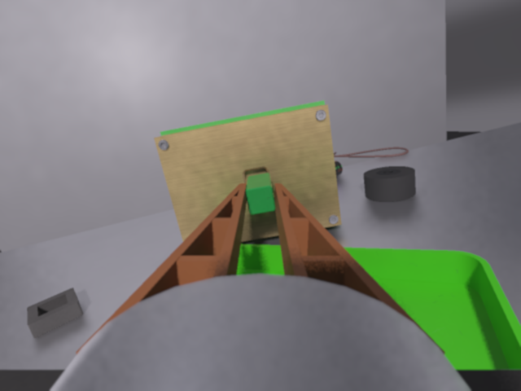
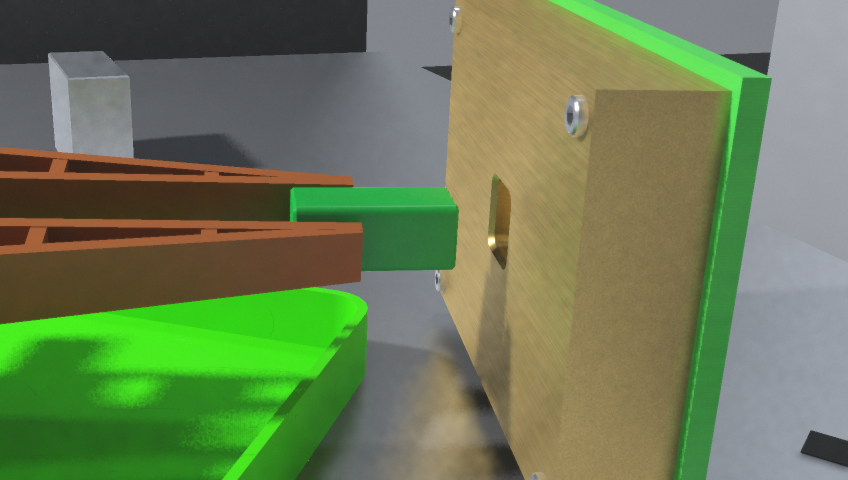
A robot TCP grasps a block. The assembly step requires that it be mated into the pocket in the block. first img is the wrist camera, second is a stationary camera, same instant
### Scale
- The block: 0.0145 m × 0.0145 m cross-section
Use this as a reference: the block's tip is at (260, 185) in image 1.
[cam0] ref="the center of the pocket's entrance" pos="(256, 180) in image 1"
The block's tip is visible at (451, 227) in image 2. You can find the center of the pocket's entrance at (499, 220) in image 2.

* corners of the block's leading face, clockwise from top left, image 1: (248, 177), (268, 173), (272, 193), (252, 196)
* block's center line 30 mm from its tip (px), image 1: (260, 198)
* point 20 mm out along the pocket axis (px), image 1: (256, 188)
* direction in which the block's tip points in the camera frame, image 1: [0.00, -0.28, 0.96]
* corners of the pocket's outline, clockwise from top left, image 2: (493, 176), (510, 198), (504, 267), (488, 241)
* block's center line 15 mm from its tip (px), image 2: (381, 228)
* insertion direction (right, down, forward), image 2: [0.99, -0.01, 0.17]
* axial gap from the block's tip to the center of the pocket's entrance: 11.0 mm
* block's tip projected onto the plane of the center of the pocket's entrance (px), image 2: (501, 227)
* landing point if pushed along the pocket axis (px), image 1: (260, 181)

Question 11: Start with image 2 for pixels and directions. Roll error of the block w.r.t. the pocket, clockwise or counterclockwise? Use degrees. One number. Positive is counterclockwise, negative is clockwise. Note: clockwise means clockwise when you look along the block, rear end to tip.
0

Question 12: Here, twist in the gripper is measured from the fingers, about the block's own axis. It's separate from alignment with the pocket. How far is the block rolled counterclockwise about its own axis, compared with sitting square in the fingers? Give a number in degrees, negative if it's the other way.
10

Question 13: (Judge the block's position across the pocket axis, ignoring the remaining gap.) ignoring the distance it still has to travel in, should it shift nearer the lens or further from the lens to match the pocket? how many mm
further from the lens, 2.0 mm

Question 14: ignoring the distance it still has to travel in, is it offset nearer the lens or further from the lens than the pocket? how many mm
nearer the lens, 2.0 mm

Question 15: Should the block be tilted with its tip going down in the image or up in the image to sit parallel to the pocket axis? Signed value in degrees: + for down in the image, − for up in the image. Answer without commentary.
0
